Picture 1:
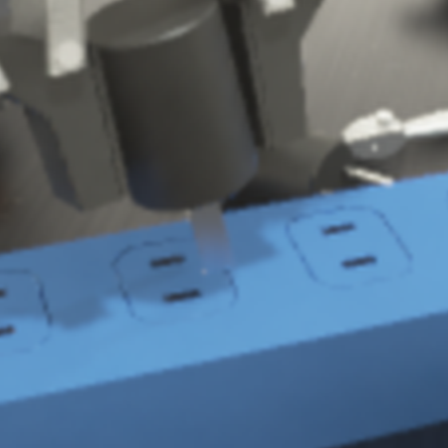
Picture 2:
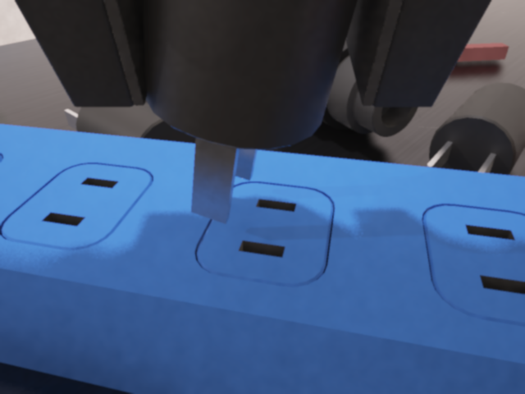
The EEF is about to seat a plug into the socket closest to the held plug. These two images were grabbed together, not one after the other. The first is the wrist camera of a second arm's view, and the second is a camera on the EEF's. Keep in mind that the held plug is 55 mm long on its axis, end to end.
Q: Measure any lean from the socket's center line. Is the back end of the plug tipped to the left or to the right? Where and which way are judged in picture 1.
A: left

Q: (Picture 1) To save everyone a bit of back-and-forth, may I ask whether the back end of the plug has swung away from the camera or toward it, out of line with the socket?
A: Away

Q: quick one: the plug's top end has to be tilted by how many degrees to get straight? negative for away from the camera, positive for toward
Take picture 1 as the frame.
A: +2°

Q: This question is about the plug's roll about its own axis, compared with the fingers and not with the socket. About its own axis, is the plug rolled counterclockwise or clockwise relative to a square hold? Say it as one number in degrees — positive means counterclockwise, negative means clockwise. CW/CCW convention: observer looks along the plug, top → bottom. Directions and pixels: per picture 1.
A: -18

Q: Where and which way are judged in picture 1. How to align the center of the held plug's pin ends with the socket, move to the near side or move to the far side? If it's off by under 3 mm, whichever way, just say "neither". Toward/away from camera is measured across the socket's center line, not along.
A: neither

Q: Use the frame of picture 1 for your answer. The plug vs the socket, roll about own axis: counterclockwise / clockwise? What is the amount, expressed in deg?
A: Clockwise, 4°

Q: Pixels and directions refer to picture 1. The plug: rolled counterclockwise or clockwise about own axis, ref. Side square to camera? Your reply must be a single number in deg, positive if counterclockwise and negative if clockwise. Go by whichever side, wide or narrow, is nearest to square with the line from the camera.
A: 2
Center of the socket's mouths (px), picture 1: (174, 278)
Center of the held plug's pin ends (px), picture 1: (215, 253)
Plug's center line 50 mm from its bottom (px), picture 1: (153, 36)
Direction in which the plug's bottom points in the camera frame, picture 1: [0.22, 0.79, 0.57]
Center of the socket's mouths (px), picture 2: (269, 225)
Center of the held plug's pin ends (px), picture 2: (223, 194)
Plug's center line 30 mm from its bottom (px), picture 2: (245, 26)
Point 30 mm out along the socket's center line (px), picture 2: (270, 58)
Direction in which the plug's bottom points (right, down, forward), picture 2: [-0.15, 0.74, 0.65]
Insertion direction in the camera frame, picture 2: [0.02, 0.82, 0.57]
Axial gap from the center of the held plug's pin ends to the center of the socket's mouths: 5.0 mm
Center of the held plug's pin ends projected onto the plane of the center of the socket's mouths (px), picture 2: (225, 216)
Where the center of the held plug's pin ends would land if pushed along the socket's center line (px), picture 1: (216, 273)
